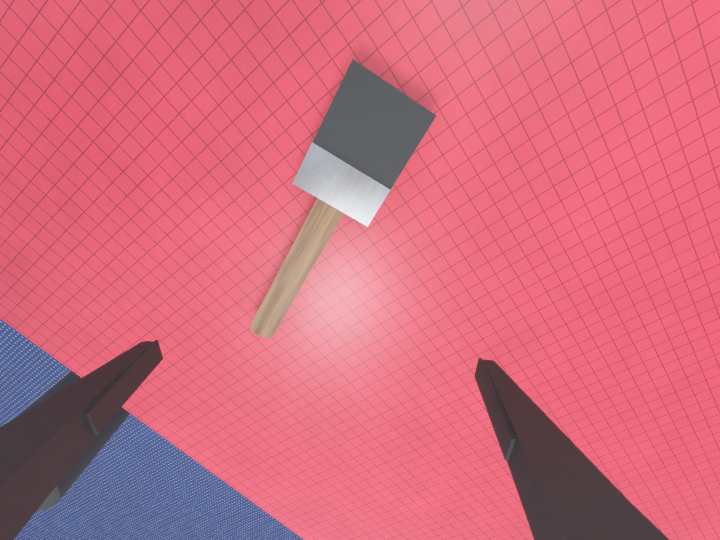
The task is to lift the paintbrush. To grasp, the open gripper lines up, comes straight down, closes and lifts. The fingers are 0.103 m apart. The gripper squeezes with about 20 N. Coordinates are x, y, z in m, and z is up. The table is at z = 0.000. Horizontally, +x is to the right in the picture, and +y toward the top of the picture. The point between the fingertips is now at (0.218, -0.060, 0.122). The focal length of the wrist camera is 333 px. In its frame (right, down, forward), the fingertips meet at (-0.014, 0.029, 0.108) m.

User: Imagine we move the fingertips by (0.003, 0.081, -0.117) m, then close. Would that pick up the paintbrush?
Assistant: No

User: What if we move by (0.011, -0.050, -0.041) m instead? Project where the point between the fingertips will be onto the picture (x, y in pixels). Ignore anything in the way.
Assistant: (357, 382)

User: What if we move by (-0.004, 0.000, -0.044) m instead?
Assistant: (324, 291)
